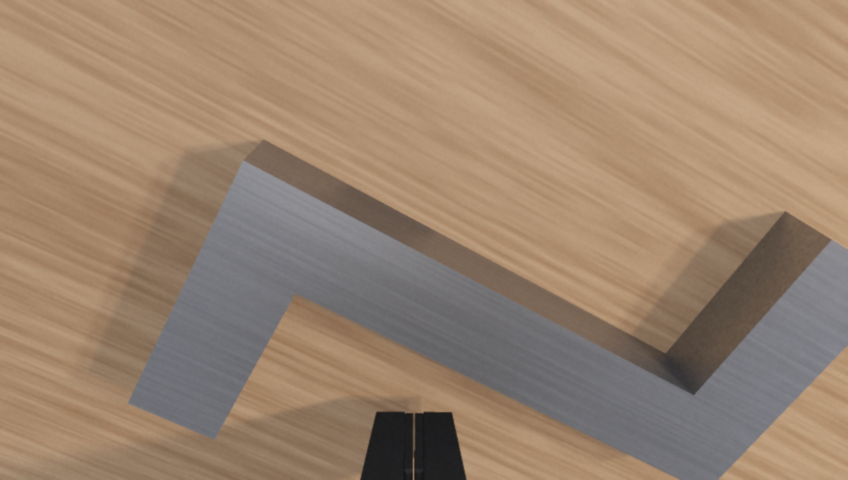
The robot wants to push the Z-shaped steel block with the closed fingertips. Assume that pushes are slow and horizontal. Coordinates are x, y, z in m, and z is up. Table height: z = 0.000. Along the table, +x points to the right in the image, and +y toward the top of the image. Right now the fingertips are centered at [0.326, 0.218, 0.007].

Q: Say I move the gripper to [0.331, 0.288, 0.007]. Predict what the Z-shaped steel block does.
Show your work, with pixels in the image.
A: The push goes from [413, 440] to [439, 114].
In the image, it goes mostly up.
The center of mass is at [497, 326].
The push's line passes left of the center of mass.
Pushing up, left of the center of mass, turns it clockwise.
Answer: It slides, and turns clockwise by about 35° (seen from above).
